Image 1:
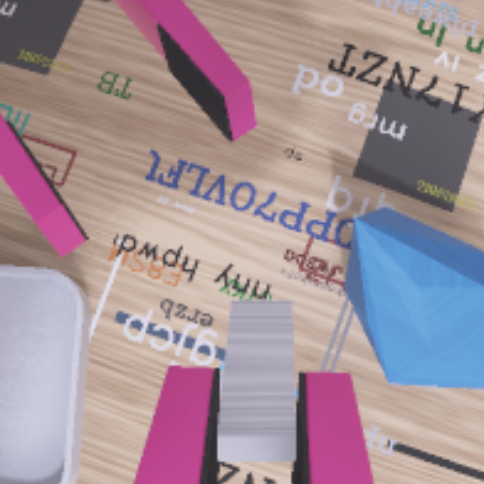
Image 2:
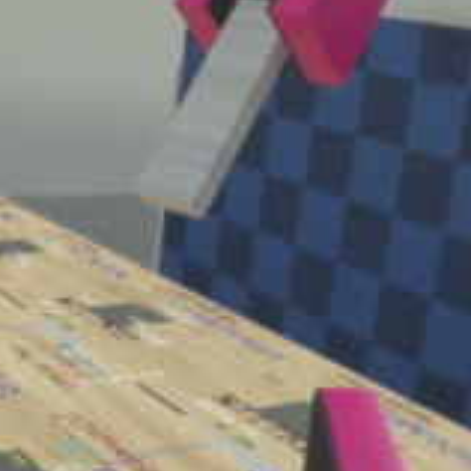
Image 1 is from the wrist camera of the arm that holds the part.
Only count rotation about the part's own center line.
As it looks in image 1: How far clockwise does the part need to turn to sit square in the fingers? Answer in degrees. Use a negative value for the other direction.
3
